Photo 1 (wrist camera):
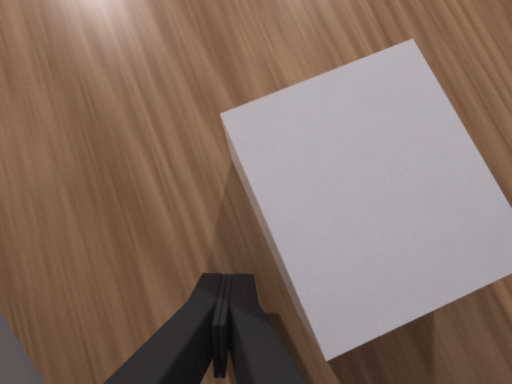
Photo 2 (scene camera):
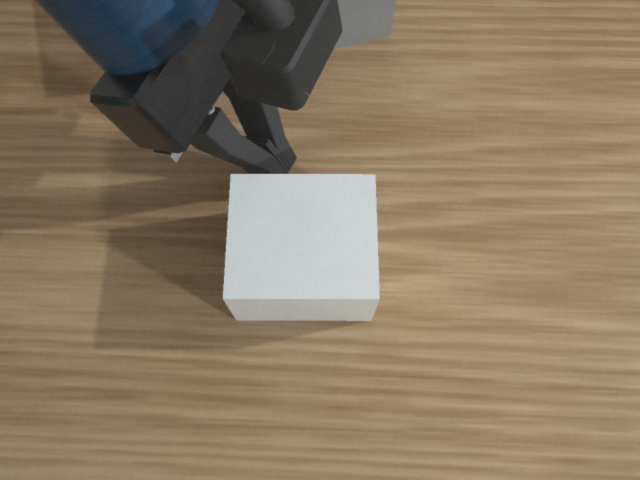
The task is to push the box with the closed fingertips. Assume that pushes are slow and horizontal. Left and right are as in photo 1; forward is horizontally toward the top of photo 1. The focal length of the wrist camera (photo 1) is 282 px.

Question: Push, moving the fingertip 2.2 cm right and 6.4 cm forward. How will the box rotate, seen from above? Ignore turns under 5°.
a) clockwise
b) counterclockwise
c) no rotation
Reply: a

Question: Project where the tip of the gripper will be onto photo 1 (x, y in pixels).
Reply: (280, 144)

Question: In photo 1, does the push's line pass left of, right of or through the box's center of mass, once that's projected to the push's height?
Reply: Left of it
